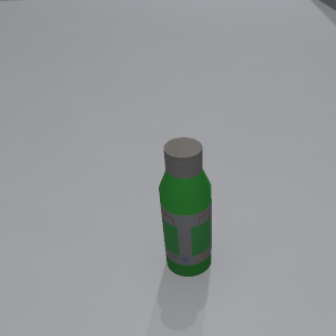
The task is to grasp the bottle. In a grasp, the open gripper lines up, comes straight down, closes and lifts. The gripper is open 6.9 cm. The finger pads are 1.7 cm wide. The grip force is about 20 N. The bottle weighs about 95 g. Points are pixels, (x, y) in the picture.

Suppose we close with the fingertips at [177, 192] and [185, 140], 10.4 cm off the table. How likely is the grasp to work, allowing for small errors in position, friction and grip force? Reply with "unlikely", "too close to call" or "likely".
likely
